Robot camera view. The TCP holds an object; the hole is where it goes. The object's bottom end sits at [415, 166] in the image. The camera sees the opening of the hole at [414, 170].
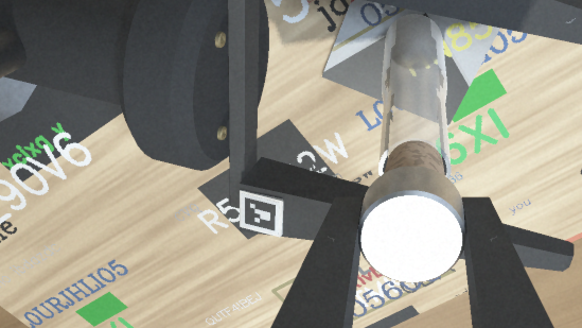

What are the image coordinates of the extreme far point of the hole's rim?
[414, 197]
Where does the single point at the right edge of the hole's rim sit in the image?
[446, 170]
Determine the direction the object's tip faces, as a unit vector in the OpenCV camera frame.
[0.02, -0.49, 0.87]
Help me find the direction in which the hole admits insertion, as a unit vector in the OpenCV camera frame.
[0.00, -0.57, 0.82]
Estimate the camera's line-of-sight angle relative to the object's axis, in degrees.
26 degrees
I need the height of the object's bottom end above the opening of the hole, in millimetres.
1.0 mm
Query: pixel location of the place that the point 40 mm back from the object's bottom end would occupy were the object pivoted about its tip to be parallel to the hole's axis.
[415, 244]
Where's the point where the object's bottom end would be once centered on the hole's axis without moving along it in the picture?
[414, 172]
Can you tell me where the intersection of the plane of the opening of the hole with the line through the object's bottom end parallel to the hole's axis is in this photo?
[415, 164]
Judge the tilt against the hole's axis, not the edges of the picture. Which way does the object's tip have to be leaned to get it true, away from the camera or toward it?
Toward
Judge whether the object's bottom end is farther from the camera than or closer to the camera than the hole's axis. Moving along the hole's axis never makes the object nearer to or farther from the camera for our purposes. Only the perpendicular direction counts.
Closer
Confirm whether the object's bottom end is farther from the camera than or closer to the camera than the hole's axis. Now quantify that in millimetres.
Closer, 2.1 mm
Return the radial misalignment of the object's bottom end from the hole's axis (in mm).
2.1 mm
